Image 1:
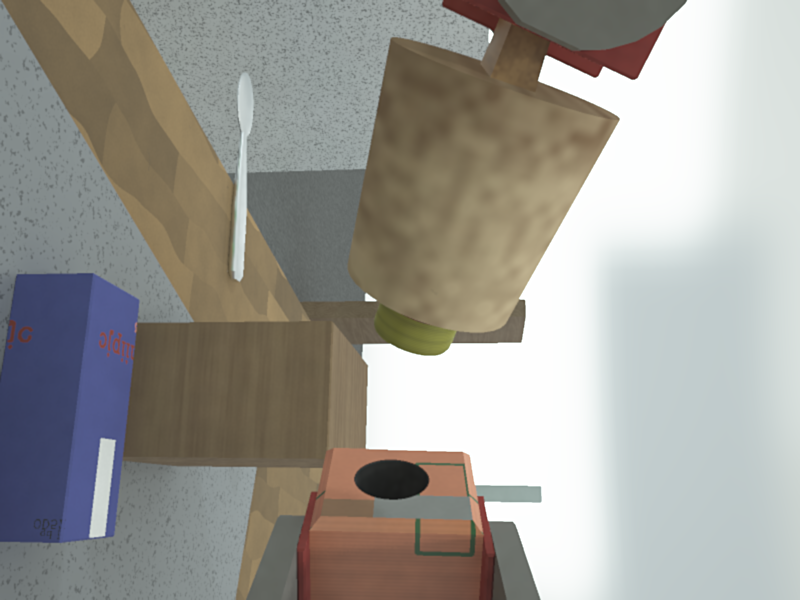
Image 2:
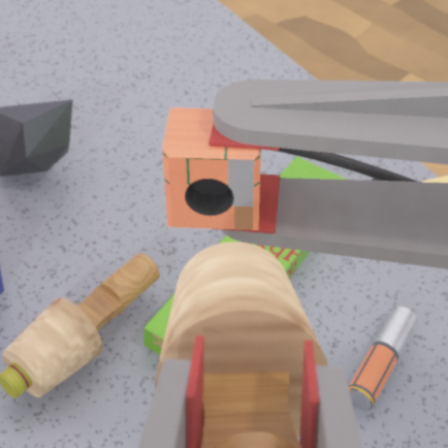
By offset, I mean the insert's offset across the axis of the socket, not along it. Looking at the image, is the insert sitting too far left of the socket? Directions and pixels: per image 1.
No
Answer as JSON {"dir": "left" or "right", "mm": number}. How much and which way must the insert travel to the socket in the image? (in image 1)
{"dir": "left", "mm": 2}
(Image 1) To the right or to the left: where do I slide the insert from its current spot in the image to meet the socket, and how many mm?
To the left, 2 mm
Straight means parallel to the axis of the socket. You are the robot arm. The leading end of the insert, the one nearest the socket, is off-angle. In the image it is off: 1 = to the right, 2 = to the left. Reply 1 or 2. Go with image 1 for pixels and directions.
2
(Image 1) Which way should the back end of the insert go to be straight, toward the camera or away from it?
Away from the camera, by 6°.
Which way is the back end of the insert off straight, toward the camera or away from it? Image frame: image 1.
Toward the camera, by 6°.
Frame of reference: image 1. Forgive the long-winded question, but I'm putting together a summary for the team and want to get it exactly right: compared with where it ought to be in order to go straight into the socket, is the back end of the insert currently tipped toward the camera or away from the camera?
Toward
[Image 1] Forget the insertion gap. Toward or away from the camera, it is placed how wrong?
Too much toward the camera
